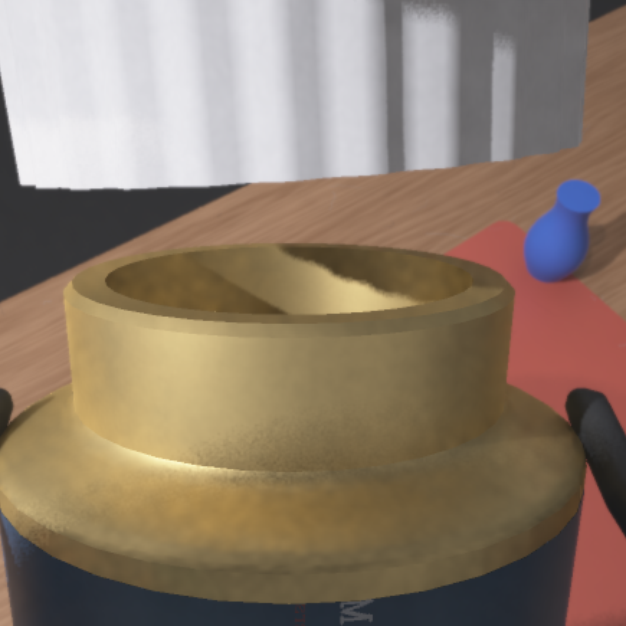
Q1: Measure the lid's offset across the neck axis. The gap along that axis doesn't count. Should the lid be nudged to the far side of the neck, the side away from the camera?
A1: Yes
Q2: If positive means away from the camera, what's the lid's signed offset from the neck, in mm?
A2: -4.4 mm
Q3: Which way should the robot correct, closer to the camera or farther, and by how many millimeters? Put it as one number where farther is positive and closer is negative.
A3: +4.4 mm
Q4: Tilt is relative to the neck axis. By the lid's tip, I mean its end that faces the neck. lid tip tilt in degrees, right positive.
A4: 4
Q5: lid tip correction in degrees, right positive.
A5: -4
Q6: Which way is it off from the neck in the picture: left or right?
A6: Right
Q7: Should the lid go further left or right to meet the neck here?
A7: left
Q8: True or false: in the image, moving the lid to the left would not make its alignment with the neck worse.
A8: True
